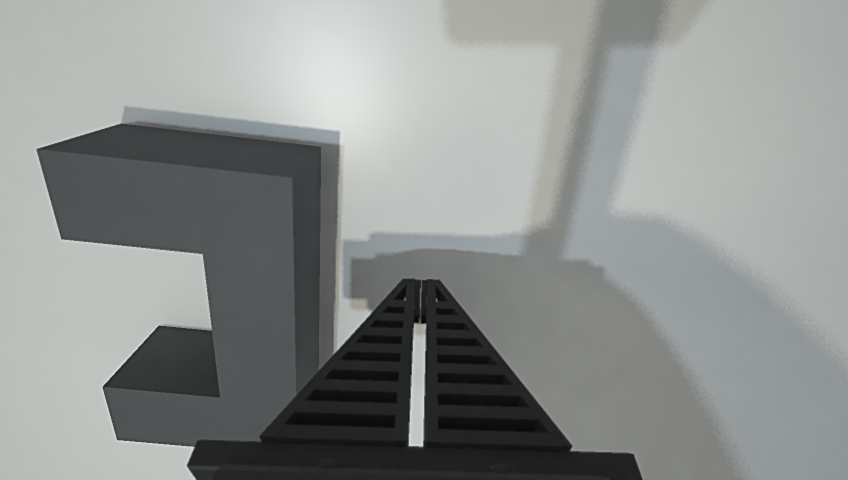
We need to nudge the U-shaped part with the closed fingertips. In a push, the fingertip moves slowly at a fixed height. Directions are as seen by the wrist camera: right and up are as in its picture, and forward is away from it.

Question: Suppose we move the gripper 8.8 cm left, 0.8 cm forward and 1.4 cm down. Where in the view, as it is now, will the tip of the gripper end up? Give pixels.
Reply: [167, 321]

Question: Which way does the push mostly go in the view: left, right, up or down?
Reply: left

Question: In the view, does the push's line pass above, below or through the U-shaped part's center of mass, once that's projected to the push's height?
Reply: Through it

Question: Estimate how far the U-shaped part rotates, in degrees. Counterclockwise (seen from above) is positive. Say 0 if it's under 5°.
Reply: 0

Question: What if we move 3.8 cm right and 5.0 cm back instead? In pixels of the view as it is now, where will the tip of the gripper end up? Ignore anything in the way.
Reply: [597, 306]

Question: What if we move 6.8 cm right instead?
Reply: [626, 283]

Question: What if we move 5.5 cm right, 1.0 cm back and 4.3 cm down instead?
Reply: [601, 428]
